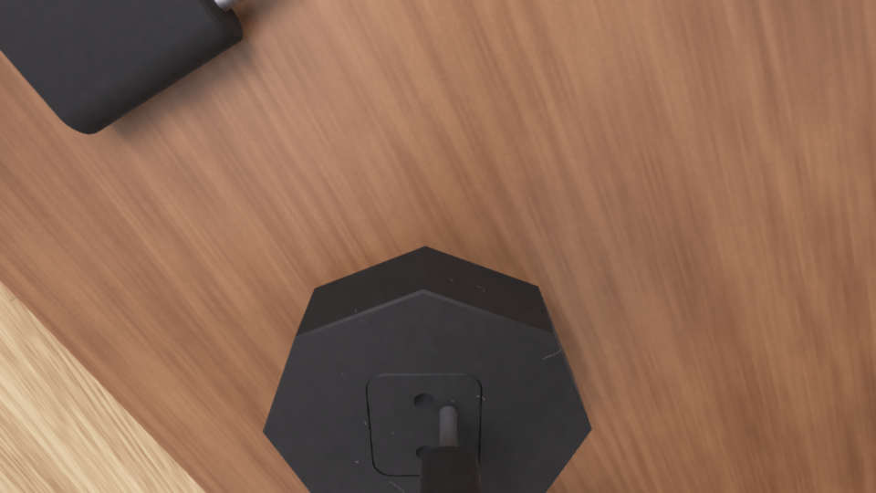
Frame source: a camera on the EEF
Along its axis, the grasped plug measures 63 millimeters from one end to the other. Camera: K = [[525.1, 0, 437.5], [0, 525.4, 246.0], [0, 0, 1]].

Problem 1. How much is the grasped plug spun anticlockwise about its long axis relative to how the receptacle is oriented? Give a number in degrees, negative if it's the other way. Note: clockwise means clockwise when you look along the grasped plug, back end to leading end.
-0.6
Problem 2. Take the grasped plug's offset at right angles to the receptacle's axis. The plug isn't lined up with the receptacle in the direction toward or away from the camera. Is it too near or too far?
Too far
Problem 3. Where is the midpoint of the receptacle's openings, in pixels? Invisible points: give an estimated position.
(425, 427)
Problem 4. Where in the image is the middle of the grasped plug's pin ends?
(447, 437)
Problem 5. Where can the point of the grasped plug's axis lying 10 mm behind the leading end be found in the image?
(448, 467)
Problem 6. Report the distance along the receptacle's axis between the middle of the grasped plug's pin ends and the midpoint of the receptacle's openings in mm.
1.7 mm
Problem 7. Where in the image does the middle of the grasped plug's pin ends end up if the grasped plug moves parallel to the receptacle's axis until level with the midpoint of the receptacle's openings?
(447, 432)
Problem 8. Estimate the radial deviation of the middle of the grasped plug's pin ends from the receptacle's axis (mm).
6.4 mm
